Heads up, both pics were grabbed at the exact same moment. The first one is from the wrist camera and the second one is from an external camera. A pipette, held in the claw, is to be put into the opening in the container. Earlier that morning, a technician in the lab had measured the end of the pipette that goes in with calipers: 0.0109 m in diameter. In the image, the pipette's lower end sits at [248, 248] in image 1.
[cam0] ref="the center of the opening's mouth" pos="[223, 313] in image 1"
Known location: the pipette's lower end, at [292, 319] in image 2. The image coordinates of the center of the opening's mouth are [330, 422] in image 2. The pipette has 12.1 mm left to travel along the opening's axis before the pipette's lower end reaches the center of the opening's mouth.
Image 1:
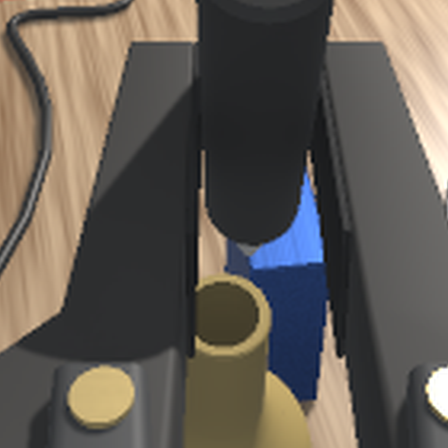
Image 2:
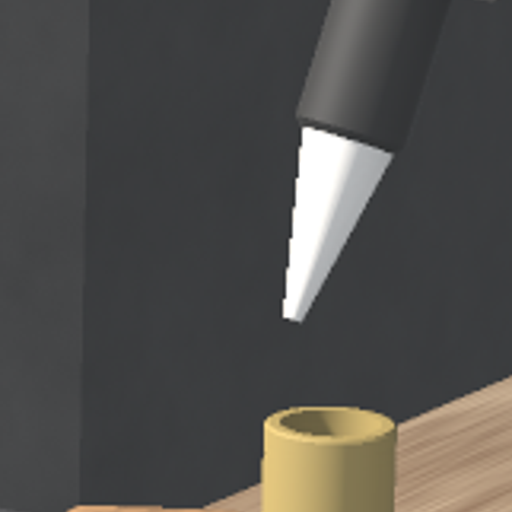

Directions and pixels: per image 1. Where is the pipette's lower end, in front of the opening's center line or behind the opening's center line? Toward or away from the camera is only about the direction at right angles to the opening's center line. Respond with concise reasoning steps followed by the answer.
Image 1: lower end at [248, 248], opening at [223, 313]
Image 2: lower end at [292, 319], opening at [330, 422]
Let g be the gap along the axis, d the offset away from image 1's camera, and s the offset to the right in image 1
s ≈ 3.7 mm
In image 1 it looks 9.5 mm out along the axis: 0.57 g + 0.82 d - 0.02 s = 9.5
In image 2 it looks 11.8 mm out along the axis: 0.97 g - 0.18 d + 0.19 s = 11.8
Solving: g = 12.1 mm, d = 3.3 mm
=> Behind

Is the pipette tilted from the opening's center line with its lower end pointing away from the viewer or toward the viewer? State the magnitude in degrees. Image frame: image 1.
Away, 21 deg

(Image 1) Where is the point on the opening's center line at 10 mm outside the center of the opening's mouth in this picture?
[224, 273]

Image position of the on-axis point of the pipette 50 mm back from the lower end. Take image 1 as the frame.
[257, 113]

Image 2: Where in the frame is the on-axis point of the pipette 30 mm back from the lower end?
[369, 72]

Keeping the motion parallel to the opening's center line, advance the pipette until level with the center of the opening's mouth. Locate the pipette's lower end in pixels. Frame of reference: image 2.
[289, 420]

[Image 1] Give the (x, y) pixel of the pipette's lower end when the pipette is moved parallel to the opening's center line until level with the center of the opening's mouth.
[246, 297]
